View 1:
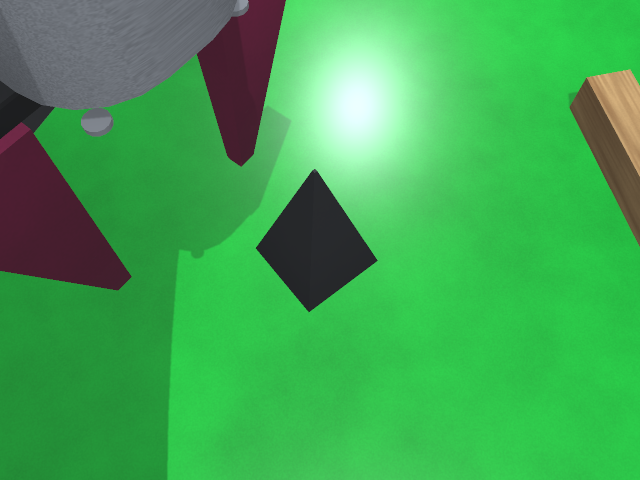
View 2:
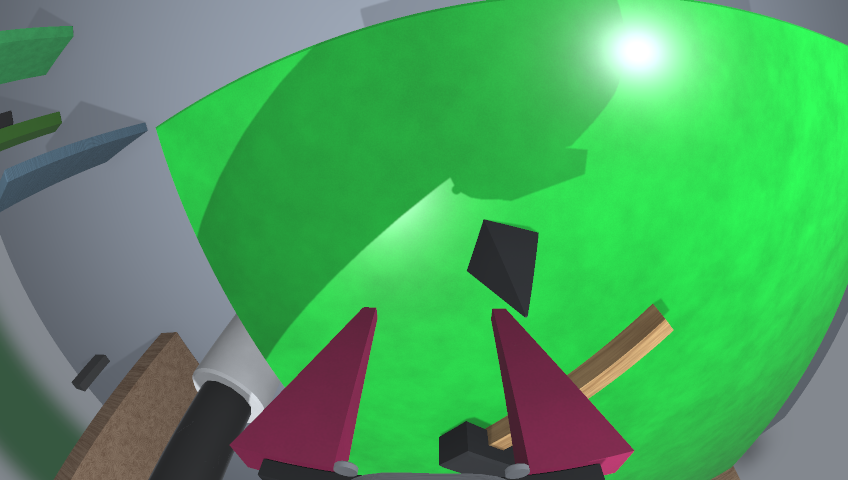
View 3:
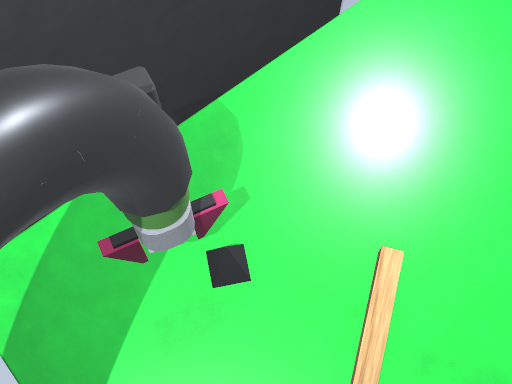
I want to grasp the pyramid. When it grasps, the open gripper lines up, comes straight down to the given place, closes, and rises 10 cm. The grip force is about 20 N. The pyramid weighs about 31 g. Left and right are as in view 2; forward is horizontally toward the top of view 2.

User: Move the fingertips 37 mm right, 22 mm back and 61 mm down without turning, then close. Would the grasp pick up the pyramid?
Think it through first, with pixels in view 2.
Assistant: Open fingertips: (456, 279) and (531, 279)
Their height above the table: 22 mm
Way in: clear.
The fingers overlap it by 34 mm from their tips.
Width at the pads: 27 mm
Once gripped, the pads press on it about 20° from head-on.
Weight: about 31 g
Center of mass: (507, 265), 8 mm horizontally from the middle of where it's gripped
The pads can hold that.
Answer: Yes.

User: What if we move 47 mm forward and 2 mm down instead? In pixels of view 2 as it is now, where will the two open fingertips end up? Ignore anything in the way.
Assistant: (369, 201) and (503, 202)

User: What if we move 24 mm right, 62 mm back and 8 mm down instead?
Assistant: (433, 393) and (518, 391)
